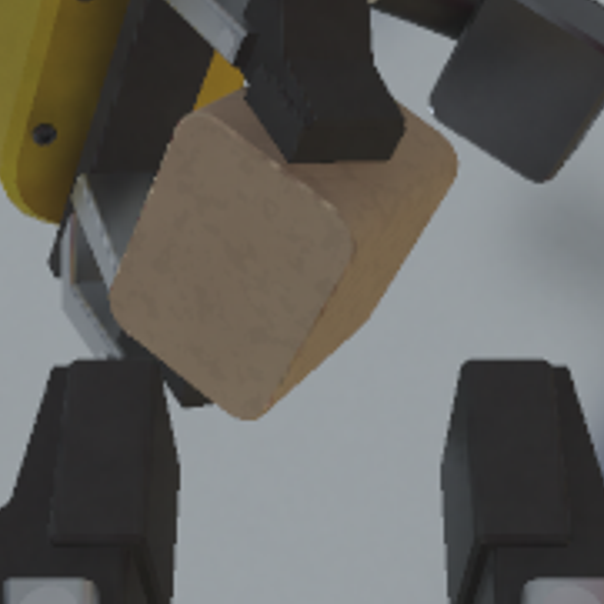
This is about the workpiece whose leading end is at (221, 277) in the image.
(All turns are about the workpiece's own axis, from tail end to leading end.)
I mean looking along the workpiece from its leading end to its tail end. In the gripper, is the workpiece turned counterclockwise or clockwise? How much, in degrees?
clockwise, 2 deg

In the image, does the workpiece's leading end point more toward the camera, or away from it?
toward

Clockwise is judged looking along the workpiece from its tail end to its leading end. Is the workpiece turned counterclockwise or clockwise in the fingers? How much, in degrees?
counterclockwise, 2 deg
